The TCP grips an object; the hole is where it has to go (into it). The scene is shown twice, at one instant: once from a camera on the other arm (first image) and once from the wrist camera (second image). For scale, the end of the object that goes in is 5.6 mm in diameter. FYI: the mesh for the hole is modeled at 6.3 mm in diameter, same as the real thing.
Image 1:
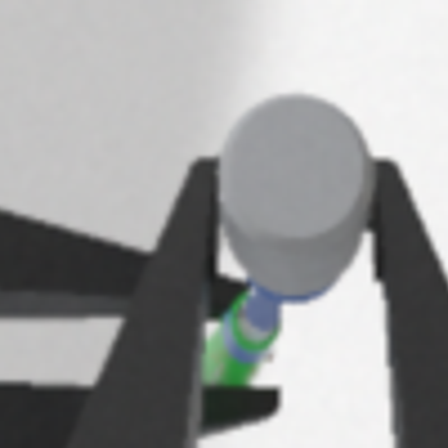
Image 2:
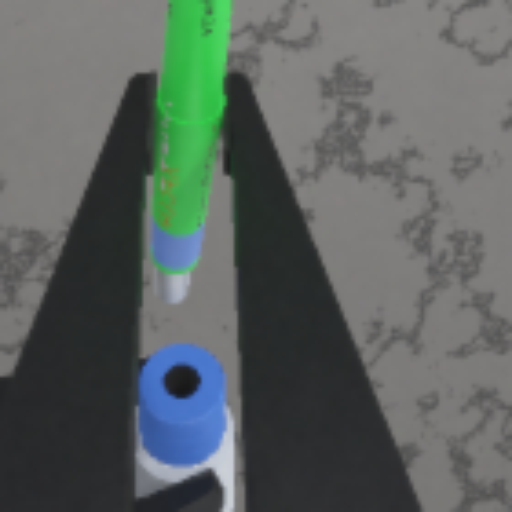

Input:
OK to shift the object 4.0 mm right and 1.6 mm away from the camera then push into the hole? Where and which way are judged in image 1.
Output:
No. Swing the object's back end 7.8° right and 4.6° towards the camera, pivoting on its leading end. Then make that move, and slide it straight in.
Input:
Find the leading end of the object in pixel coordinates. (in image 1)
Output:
[263, 309]
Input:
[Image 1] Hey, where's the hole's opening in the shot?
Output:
[294, 242]
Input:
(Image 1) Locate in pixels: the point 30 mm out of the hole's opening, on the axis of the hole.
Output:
[292, 312]
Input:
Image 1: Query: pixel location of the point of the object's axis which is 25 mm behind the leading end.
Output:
[243, 342]
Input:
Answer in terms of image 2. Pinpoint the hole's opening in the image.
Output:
[181, 380]
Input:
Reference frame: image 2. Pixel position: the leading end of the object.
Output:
[171, 287]
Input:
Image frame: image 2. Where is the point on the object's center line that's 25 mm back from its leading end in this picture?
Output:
[183, 167]
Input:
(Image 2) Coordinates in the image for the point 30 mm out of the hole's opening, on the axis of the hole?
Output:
[181, 227]
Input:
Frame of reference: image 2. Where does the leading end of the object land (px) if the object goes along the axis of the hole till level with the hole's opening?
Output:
[172, 403]
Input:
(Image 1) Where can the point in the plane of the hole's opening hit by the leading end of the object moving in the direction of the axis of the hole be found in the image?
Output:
[262, 256]
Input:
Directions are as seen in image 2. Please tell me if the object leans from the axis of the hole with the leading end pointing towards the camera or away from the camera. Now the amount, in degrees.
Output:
7.8° away
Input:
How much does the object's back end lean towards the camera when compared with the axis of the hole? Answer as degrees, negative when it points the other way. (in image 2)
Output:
+7.8
